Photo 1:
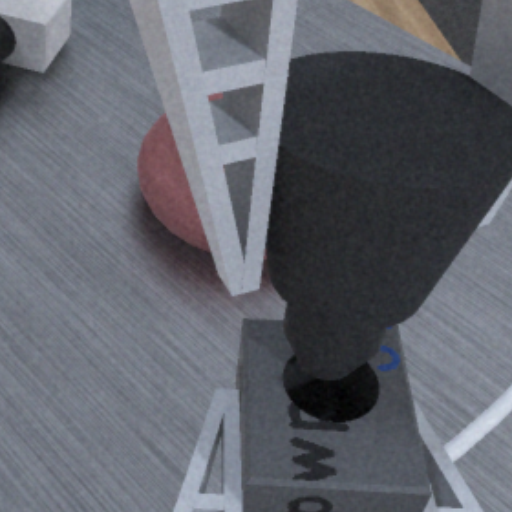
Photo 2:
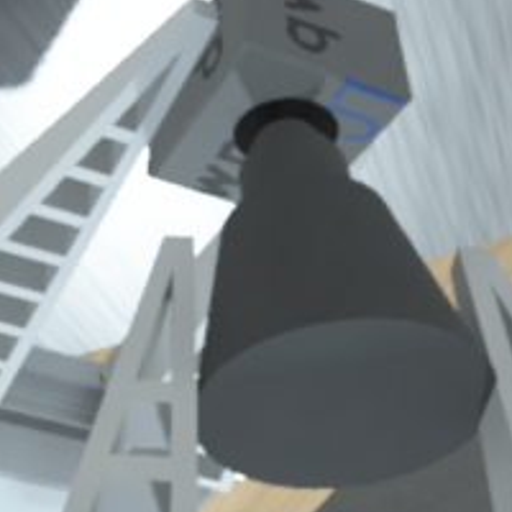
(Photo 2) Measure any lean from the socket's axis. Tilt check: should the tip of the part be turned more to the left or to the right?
right
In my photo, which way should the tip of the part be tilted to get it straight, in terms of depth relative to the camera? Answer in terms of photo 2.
Toward the camera
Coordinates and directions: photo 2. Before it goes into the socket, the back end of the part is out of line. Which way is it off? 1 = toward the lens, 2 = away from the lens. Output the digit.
1
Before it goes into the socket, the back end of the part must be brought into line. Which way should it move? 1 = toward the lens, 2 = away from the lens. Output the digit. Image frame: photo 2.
2
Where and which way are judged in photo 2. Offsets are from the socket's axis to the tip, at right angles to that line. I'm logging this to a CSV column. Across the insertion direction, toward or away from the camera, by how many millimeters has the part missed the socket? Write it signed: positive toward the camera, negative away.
2.2
